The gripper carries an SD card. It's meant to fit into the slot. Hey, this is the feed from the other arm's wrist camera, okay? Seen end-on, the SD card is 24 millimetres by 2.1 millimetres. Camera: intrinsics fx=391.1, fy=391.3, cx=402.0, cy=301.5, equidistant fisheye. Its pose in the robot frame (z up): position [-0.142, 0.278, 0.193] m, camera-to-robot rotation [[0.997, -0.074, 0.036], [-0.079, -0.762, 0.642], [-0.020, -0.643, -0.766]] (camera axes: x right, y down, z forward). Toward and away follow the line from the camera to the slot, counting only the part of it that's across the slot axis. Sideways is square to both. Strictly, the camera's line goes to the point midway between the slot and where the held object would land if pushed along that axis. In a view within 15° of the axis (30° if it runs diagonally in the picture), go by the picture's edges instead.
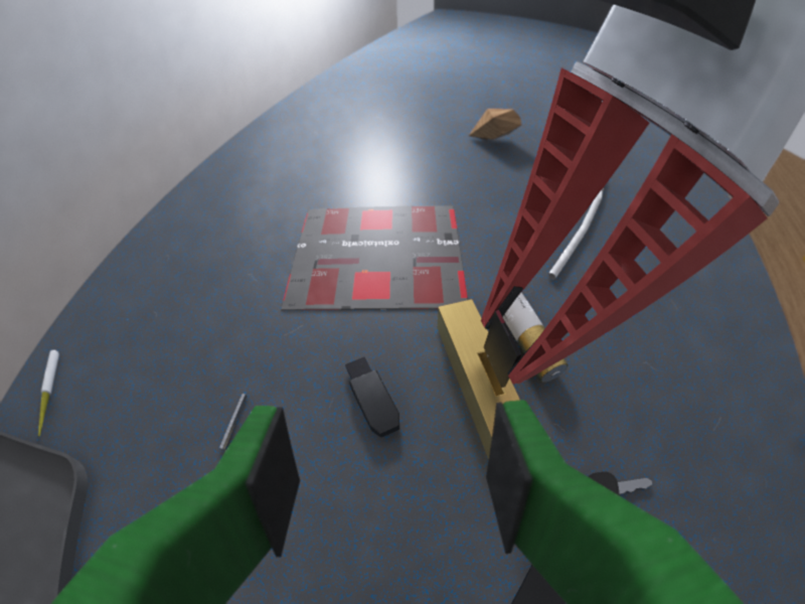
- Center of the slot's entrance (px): [490, 372]
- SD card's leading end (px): [494, 366]
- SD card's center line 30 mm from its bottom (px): [507, 334]
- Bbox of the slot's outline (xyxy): [477, 351, 504, 395]
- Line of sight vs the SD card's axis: 30°
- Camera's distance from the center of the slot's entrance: 20.3 cm
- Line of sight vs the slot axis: 31°
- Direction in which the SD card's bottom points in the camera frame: [0.01, 0.60, 0.80]
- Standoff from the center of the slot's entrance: 7.4 mm
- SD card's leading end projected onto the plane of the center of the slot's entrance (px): [491, 374]
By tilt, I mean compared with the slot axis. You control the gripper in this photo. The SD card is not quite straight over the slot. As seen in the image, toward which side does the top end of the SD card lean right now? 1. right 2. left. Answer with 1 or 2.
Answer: 1
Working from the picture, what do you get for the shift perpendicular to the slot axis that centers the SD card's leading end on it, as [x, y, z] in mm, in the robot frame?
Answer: [-0.2, 1.0, 0.0]
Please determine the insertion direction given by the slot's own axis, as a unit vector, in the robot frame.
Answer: [0.00, 0.00, -1.00]
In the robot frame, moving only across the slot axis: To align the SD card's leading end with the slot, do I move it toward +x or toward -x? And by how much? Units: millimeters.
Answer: -x, 0.2 mm
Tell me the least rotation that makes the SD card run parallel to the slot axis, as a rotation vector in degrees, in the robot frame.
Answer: [-3, -1, 0]
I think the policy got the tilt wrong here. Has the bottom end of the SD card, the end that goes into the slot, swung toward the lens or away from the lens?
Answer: away
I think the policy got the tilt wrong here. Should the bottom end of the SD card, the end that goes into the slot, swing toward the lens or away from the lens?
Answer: toward
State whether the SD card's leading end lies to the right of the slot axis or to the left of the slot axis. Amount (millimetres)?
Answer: Right, 0.6 mm
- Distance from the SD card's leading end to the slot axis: 1.0 mm
